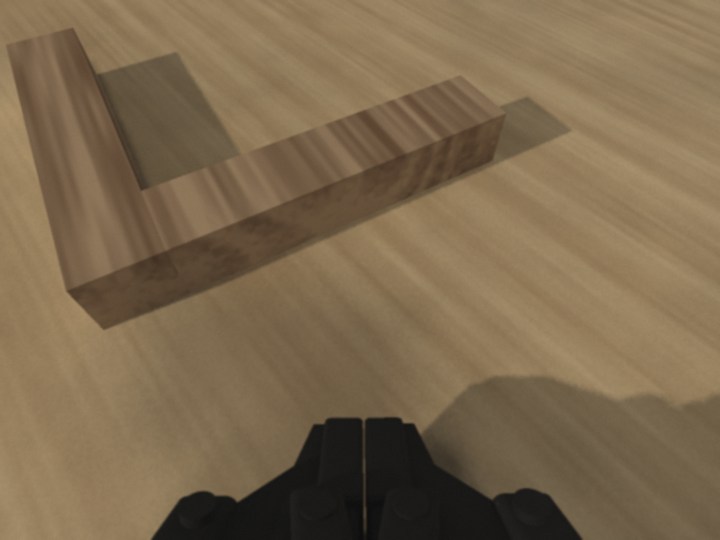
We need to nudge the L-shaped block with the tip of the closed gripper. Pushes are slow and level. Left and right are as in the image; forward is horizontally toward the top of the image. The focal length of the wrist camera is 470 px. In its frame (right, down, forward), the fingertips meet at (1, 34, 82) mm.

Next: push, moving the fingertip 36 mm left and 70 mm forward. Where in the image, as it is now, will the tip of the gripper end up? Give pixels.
(224, 182)

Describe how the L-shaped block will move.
It slides along with almost no turn.

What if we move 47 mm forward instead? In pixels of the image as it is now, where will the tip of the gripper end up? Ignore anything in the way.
(363, 254)

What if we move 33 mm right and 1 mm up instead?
(555, 466)
